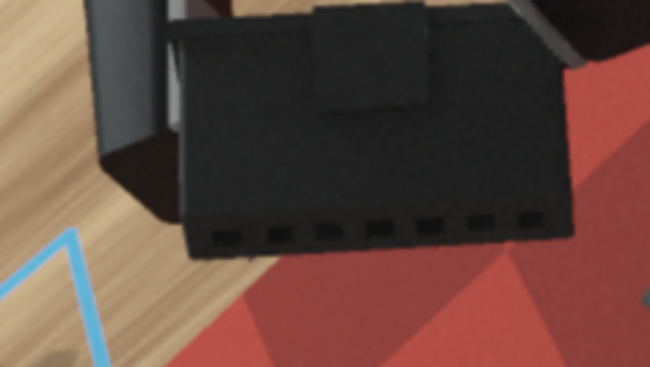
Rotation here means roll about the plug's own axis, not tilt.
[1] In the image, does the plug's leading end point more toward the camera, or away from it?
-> Toward
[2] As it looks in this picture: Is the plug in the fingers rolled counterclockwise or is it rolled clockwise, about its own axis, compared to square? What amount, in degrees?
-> 27.5 degrees clockwise
